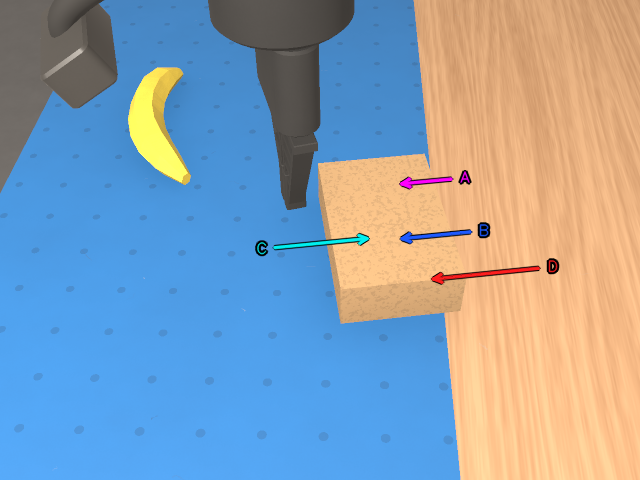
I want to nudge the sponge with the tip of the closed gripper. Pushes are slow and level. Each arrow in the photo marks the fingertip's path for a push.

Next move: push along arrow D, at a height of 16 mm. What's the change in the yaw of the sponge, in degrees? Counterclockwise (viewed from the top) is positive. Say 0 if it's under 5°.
-14
